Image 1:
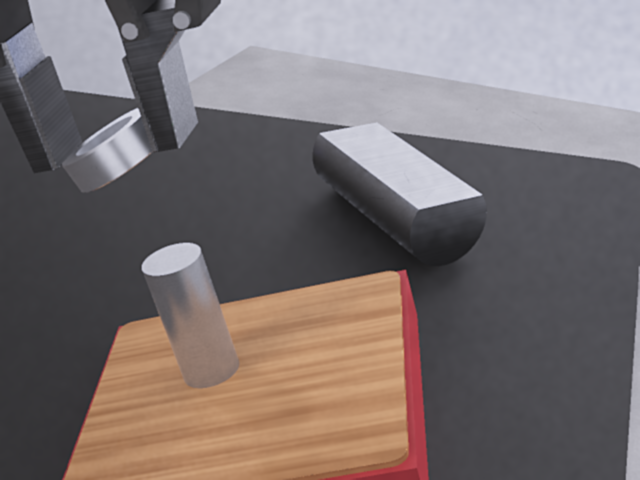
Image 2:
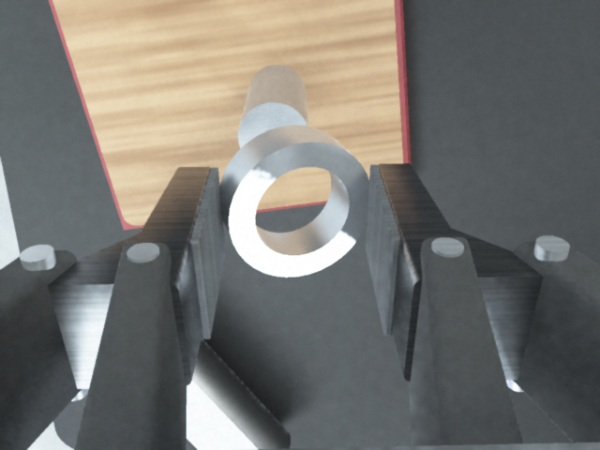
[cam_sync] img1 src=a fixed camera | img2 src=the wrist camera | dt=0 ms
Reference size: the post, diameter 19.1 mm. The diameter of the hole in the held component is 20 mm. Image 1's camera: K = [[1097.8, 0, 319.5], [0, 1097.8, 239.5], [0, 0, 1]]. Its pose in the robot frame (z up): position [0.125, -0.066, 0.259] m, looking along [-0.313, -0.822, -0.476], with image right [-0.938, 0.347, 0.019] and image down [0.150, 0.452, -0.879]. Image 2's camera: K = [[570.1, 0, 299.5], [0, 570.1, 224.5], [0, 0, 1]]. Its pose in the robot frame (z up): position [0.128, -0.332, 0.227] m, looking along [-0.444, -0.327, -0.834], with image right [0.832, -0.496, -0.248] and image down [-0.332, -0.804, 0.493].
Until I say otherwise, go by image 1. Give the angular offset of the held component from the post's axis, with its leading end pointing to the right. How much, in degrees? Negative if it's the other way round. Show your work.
Leading end at (124, 162)
10 mm back along its center line: (104, 135)
If it were straight, that would be at (112, 132)
The difference has a component of 9.2 px to the left
At about 3.43 px/mm, that's 9.2 / 3.43 = 2.7 mm
Its back end leans asin(2.7 / 10) = 16° that way, so its leading end points to the right
So: 16
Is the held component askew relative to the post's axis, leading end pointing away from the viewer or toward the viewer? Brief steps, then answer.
If it were straight, the held component would be seen about 70° from end-on
It's seen about 80° from end-on
Its back end leans 80 - 70 = 10° away from the viewer, so its leading end points toward the viewer
So: toward
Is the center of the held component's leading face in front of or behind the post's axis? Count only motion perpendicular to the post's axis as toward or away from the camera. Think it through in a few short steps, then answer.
Image 1: leading end at (124, 162), post at (171, 258)
Image 2: leading end at (287, 192), post at (273, 137)
Let g be the gap along the axis, d the offset away from image 1's camera, and s the offset to the right in image 1
s ≈ -3.5 mm
In image 1 it looks 31.6 mm out along the axis: 0.9 g + 0.43 d = 31.6
In image 2 it looks 11.3 mm out along the axis: 0.34 g + 0.8 d + 0.5 s = 11.3
Solving: g = 34.3 mm, d = 1.7 mm
So: behind
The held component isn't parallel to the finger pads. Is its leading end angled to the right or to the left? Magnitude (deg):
18° right
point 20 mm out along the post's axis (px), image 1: (150, 202)
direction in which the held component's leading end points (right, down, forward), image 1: [0.53, 0.79, 0.32]
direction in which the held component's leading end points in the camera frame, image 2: [-0.33, -0.47, 0.82]
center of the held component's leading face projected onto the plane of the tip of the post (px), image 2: (288, 137)
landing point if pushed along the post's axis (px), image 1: (159, 260)
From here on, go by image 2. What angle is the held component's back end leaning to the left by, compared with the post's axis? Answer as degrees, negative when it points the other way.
-18
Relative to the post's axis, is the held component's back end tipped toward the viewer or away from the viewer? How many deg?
1° away
